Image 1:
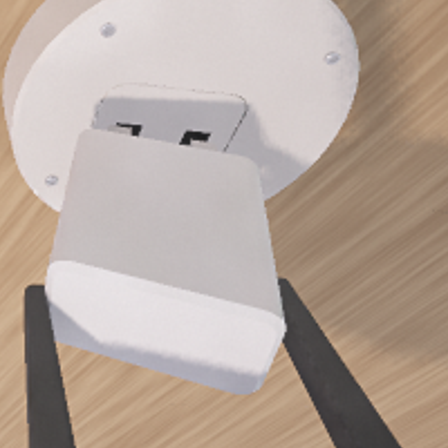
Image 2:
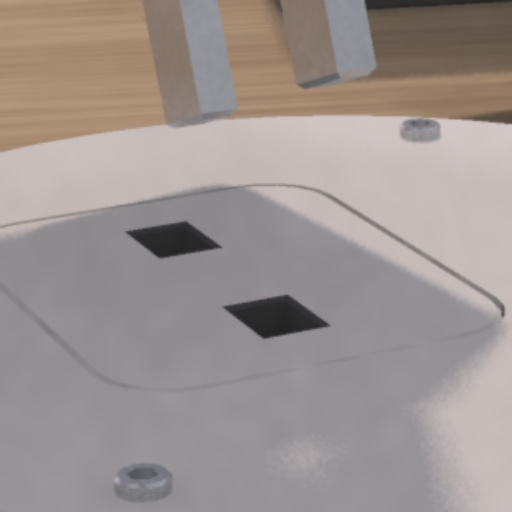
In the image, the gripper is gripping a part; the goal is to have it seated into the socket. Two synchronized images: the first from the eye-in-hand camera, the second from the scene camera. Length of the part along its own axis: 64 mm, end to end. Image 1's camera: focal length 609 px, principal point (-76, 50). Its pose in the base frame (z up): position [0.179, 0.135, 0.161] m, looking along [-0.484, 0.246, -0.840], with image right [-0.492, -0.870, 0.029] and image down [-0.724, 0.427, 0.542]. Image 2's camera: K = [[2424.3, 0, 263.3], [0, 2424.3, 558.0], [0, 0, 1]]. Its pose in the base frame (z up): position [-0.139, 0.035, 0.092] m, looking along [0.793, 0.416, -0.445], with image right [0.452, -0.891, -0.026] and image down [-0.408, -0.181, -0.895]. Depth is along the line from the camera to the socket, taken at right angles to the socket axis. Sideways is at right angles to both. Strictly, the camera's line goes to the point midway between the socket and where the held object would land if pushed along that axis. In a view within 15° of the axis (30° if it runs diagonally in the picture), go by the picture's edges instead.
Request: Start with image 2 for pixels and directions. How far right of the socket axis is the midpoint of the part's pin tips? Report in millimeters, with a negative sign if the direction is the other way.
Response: 4
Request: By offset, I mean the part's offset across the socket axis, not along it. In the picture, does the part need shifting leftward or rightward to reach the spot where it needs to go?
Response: It needs shifting leftward.
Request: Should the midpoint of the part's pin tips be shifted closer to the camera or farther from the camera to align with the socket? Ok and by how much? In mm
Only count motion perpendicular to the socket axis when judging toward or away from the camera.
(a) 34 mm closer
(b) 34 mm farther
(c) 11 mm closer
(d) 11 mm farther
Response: c
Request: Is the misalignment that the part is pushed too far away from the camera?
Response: Yes
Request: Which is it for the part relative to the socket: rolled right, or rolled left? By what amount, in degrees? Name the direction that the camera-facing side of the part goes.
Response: 10.5° right
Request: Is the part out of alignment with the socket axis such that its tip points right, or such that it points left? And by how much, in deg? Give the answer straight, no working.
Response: 9.2° right
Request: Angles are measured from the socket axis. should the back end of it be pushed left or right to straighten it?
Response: right
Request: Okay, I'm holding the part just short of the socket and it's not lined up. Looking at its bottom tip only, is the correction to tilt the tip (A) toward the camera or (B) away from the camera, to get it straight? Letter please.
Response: B
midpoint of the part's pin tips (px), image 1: (159, 138)
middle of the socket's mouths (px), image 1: (161, 135)
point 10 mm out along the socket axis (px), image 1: (173, 158)
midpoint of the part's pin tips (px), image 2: (267, 102)
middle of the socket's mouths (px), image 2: (222, 276)
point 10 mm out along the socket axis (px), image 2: (218, 163)
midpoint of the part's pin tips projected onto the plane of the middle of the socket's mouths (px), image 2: (270, 234)
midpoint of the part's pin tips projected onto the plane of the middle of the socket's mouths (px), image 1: (145, 111)
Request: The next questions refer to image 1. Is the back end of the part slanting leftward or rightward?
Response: It slants leftward.
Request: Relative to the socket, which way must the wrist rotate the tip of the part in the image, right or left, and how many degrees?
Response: Left, 16.7 degrees
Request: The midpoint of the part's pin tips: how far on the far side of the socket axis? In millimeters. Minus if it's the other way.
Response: -12
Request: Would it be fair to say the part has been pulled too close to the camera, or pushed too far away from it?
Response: pulled
